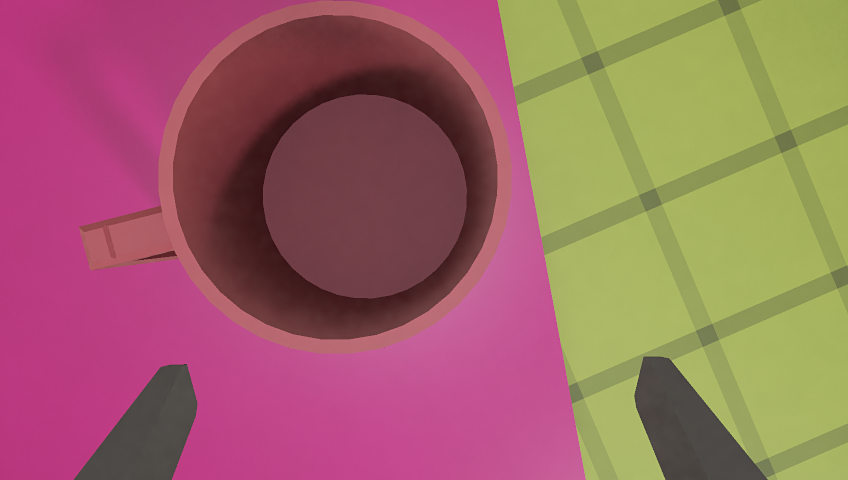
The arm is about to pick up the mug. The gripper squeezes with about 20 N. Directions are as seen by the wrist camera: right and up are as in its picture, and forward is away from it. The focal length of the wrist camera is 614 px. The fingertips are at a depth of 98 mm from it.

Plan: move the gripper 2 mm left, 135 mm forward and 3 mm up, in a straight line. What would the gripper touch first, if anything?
The mug

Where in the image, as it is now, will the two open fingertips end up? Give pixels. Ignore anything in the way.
(321, 293) and (509, 290)

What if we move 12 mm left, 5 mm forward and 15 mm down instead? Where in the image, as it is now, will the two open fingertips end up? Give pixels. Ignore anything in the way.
(132, 467) and (555, 459)

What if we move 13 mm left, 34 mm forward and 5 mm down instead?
(193, 369) and (525, 363)
